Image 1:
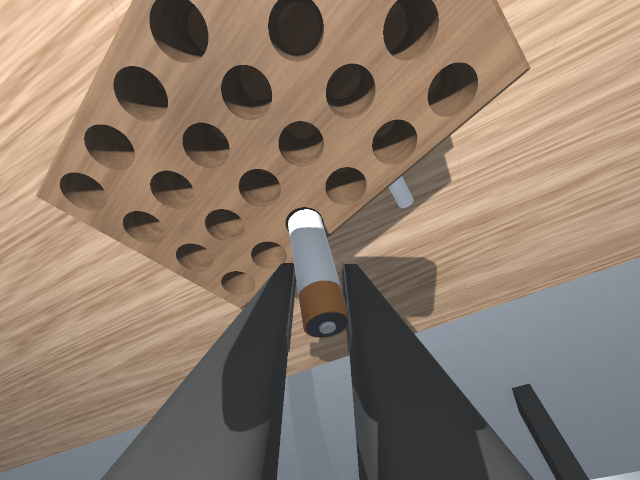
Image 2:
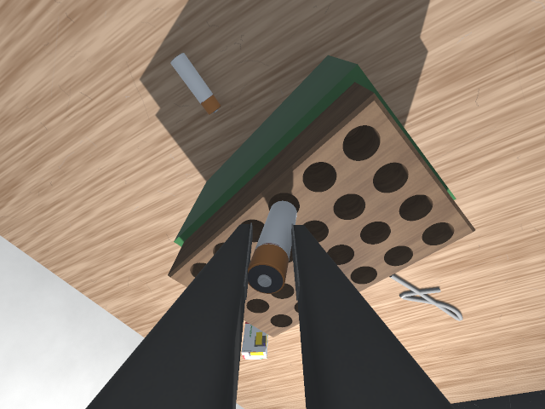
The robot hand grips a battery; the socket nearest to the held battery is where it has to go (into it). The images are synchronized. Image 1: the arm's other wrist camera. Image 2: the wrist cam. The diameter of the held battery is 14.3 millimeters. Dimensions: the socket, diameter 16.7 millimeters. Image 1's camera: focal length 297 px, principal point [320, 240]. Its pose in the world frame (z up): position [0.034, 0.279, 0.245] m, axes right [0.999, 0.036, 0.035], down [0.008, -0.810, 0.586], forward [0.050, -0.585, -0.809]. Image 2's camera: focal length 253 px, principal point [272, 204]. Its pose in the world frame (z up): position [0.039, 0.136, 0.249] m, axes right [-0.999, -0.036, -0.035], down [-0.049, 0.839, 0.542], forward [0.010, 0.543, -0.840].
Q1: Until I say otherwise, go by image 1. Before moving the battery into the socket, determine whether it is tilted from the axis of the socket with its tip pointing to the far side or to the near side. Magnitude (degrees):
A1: 5.7 degrees to the near side
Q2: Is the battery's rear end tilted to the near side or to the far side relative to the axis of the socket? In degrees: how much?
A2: 5.7 degrees to the far side
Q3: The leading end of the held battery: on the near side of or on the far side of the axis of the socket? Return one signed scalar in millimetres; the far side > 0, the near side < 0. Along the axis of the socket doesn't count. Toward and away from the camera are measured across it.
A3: -2.3
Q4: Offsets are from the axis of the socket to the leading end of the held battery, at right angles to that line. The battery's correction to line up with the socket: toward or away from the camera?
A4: Away
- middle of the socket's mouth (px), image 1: [304, 223]
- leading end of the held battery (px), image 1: [304, 222]
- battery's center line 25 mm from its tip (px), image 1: [314, 265]
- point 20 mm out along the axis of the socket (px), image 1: [304, 252]
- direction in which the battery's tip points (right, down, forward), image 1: [-0.17, -0.66, 0.73]
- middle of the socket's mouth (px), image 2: [283, 206]
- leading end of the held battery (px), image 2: [283, 212]
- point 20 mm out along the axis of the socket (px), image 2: [284, 229]
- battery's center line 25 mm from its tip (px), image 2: [276, 239]
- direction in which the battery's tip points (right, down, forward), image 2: [0.17, -0.45, 0.88]
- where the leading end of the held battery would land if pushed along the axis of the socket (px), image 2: [283, 209]
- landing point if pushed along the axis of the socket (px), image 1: [304, 219]
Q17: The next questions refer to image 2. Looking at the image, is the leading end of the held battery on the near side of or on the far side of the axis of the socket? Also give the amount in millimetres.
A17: 2.2 mm to the far side
